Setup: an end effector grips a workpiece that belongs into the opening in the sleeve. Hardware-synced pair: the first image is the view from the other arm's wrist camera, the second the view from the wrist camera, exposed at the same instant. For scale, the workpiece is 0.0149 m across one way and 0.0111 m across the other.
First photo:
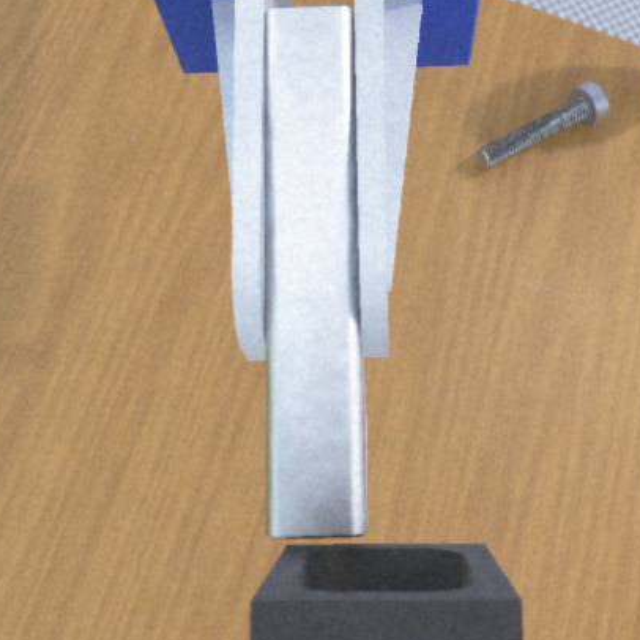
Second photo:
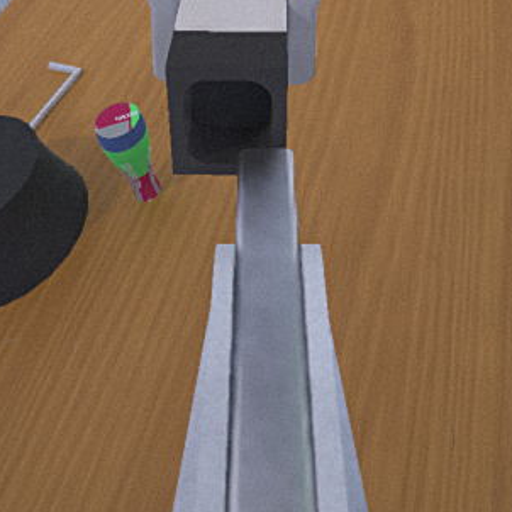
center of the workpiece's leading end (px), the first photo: (320, 528)
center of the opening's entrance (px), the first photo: (385, 567)
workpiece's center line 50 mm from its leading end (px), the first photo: (314, 118)
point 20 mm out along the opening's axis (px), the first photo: (383, 369)
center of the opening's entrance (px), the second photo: (228, 123)
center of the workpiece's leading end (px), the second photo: (266, 175)
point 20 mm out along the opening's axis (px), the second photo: (221, 201)
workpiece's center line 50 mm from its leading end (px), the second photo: (270, 447)
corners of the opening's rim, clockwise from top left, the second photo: (181, 79), (272, 80), (271, 164), (186, 163)
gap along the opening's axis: 2 mm
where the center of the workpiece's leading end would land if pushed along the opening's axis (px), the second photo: (266, 167)
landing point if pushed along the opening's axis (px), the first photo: (320, 547)

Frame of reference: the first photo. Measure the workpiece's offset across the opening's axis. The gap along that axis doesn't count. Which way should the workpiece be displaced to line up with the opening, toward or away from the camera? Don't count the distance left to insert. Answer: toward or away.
toward

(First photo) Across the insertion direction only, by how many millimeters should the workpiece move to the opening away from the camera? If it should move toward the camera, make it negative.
-12 mm

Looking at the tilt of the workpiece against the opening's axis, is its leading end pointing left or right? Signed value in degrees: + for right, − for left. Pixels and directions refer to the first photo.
1

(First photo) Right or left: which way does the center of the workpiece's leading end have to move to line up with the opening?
right

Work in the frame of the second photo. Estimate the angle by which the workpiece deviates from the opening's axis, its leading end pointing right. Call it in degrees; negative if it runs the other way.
-1
